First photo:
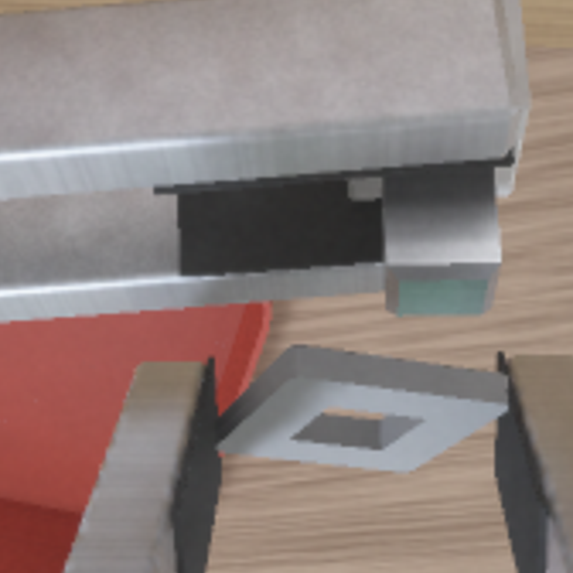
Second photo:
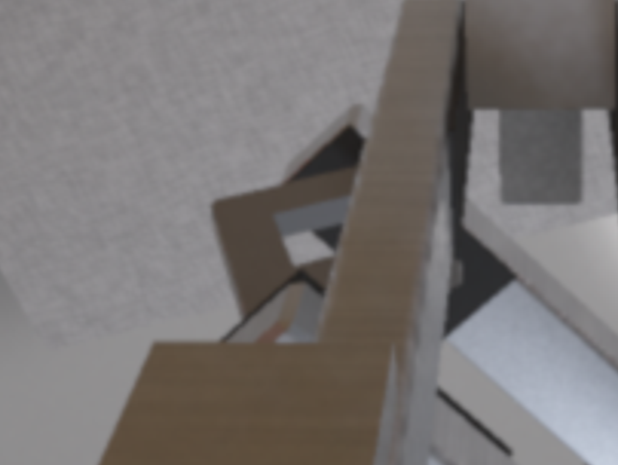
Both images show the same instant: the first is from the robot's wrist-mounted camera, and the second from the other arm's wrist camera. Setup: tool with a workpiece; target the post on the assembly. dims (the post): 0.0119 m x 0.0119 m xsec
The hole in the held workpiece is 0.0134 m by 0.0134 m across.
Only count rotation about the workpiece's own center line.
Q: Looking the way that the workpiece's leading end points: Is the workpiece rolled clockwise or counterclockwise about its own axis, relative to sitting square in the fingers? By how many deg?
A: 25 degrees clockwise
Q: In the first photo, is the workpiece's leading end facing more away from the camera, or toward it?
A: Away
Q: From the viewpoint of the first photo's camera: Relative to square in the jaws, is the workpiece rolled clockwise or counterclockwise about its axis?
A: Clockwise
